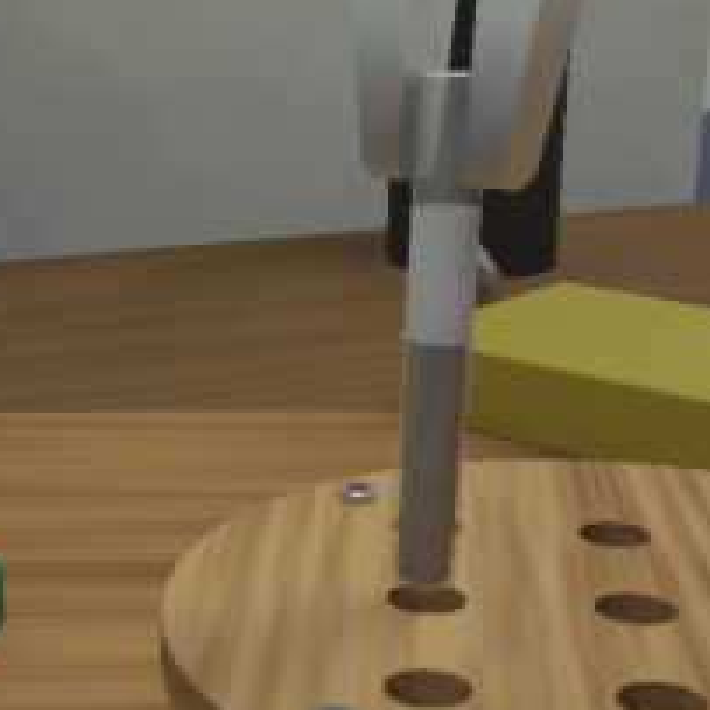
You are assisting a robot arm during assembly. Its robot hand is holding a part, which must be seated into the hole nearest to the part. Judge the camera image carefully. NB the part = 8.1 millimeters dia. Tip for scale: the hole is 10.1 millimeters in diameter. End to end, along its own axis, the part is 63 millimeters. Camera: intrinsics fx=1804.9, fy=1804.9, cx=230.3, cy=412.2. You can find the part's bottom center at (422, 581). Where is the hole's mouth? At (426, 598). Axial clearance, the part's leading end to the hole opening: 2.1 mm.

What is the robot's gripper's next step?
It's lined up and straight, so push it straight in.

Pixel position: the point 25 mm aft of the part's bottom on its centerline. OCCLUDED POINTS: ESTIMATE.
(435, 389)

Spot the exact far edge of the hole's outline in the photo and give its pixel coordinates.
(427, 582)

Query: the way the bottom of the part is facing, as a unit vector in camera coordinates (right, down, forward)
[-0.03, 0.96, 0.26]

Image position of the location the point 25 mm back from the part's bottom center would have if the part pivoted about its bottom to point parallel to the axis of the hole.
(431, 391)

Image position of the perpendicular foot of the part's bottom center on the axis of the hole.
(427, 582)

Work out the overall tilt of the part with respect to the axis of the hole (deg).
2.2
